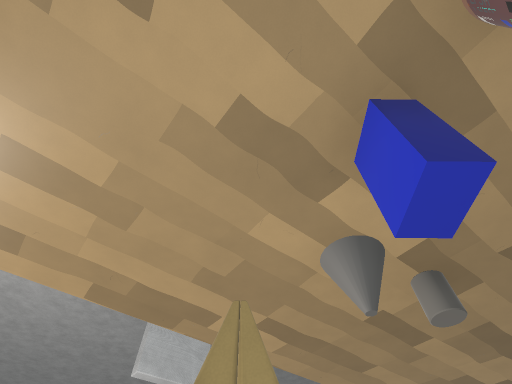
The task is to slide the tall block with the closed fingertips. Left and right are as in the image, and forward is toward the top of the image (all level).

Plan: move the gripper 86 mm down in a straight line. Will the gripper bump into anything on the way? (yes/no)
no
